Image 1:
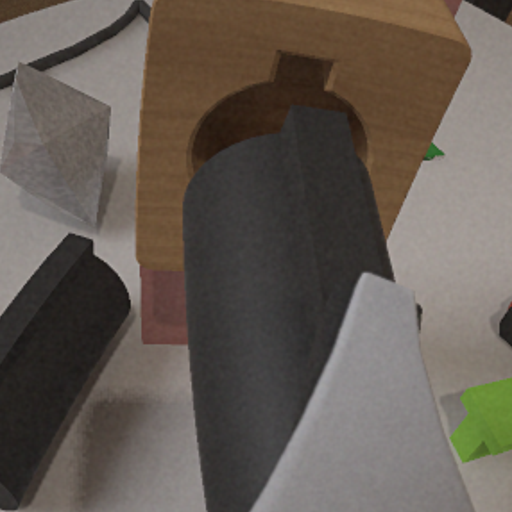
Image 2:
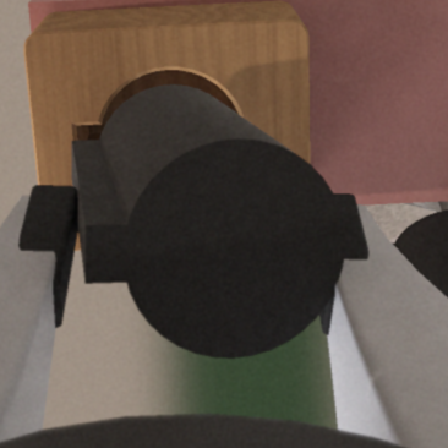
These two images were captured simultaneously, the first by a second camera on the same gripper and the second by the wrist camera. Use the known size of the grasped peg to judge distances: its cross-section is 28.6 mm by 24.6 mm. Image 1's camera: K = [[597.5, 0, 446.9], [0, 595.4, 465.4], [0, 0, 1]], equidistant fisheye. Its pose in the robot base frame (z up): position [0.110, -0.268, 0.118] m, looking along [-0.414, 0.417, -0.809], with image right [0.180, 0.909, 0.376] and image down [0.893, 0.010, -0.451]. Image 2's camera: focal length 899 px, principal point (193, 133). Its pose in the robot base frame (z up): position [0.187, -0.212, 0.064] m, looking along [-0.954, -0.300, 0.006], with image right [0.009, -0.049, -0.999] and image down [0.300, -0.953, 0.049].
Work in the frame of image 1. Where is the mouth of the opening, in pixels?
(279, 161)
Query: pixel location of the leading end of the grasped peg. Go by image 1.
(277, 201)
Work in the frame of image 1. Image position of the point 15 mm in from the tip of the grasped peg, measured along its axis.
(290, 296)
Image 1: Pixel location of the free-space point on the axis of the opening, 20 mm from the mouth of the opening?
(278, 256)
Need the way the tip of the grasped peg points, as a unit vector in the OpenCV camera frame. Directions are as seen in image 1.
[-0.23, -0.95, 0.23]
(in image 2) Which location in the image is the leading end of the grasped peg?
(171, 159)
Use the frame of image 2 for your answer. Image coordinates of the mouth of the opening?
(171, 140)
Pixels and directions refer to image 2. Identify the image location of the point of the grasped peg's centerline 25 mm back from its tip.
(196, 193)
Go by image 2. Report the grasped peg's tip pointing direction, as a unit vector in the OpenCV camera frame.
[-0.16, -0.16, 0.97]
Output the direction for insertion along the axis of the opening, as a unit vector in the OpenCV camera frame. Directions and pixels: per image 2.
[-0.01, -0.30, 0.95]
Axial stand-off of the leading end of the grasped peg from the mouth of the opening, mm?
9.4 mm
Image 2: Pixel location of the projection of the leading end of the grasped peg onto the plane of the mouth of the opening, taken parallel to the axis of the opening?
(172, 141)
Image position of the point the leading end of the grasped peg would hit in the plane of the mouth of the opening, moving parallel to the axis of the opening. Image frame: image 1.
(278, 161)
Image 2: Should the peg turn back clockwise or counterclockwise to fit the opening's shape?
counterclockwise
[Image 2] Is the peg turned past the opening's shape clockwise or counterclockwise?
clockwise
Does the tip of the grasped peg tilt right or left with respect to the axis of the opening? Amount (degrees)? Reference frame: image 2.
Left, 8 degrees
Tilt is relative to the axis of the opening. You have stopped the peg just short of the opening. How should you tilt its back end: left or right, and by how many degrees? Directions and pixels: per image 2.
Left, 8°
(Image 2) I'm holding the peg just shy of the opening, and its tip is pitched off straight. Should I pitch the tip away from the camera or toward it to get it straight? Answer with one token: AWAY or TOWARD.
TOWARD
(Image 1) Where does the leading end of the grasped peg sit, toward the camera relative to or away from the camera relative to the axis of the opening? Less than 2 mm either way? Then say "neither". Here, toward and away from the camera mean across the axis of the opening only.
neither
